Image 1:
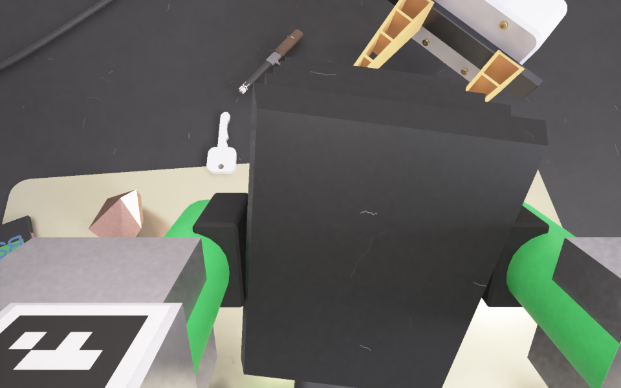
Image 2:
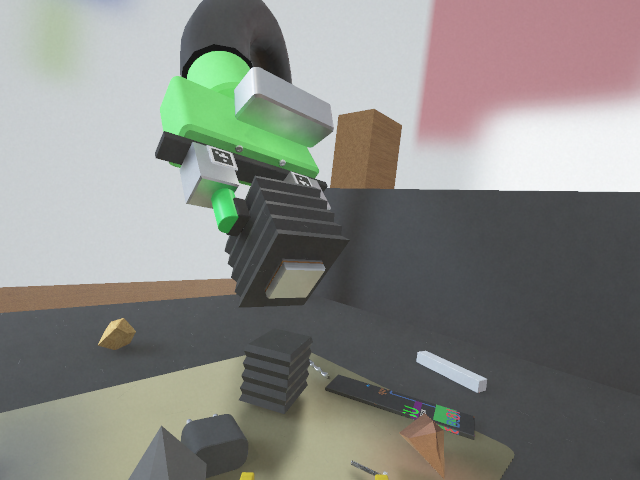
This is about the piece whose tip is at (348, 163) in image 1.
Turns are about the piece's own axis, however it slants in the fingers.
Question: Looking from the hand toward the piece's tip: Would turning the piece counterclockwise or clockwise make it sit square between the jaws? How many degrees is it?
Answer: counterclockwise, 7 degrees
